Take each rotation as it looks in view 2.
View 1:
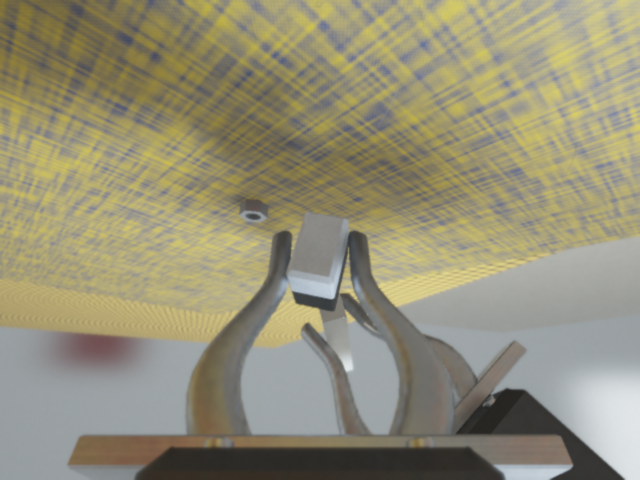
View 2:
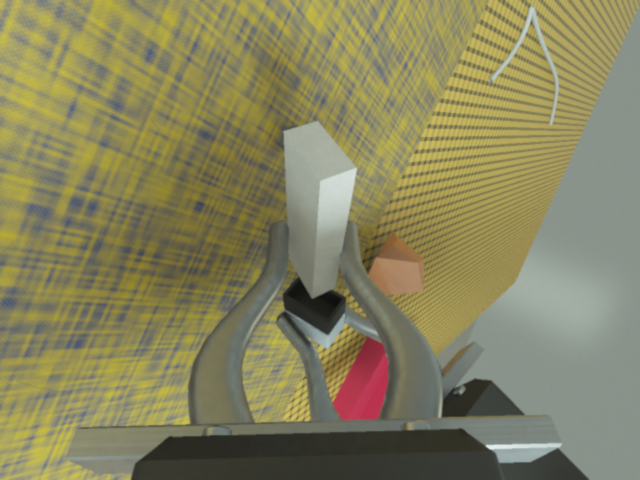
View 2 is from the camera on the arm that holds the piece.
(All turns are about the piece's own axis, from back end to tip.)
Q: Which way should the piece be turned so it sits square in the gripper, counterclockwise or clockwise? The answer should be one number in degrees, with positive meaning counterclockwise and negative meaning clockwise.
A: -27

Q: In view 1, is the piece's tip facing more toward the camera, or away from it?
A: toward

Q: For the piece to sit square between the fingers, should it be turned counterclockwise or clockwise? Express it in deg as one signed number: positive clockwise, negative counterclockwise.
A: 27
